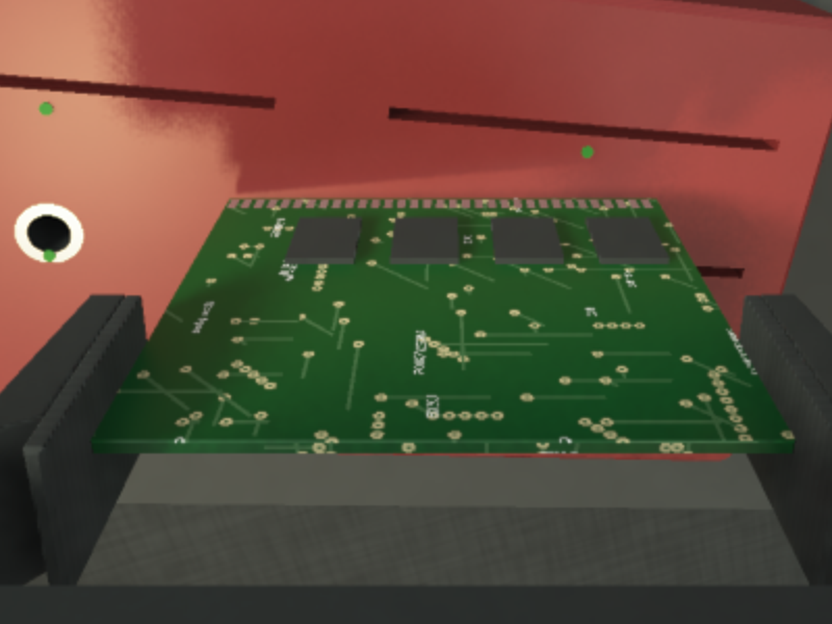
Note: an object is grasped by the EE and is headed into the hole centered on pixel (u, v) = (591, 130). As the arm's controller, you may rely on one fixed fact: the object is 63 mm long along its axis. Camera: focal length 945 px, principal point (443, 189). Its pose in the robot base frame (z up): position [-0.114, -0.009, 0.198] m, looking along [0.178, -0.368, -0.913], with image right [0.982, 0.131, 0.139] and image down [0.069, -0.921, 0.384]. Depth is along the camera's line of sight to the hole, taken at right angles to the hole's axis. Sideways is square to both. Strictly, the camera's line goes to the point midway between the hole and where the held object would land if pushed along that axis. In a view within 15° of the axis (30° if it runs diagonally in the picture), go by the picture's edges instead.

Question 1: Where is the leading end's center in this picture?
(443, 203)

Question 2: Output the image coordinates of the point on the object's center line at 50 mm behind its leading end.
(443, 374)

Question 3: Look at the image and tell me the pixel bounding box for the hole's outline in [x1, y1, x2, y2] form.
[393, 107, 775, 150]

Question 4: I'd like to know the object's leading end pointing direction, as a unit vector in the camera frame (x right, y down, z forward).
[0.00, -0.36, 0.93]

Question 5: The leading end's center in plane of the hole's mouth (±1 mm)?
no

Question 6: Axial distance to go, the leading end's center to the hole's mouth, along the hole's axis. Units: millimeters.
7.9 mm

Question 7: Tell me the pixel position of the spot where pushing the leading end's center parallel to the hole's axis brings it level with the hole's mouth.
(436, 184)

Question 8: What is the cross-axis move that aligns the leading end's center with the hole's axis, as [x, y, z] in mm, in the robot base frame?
[24.5, 11.6, 0.0]

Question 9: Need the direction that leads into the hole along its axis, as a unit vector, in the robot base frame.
[0.00, 0.00, -1.00]

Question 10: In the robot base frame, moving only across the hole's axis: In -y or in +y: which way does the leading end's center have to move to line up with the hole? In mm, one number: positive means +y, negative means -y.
11.6

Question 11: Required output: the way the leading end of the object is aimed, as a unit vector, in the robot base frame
[0.14, -0.01, -0.99]

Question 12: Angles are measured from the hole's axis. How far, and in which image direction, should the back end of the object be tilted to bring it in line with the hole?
6° to the right

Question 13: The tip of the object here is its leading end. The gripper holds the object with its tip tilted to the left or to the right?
The tip is tilted to the right.

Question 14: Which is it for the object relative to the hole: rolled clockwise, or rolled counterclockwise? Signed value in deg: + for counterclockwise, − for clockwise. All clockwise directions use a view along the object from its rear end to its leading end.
7

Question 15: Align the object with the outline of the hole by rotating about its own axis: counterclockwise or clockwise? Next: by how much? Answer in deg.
clockwise, 7°

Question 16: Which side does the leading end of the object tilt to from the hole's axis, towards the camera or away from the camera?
away
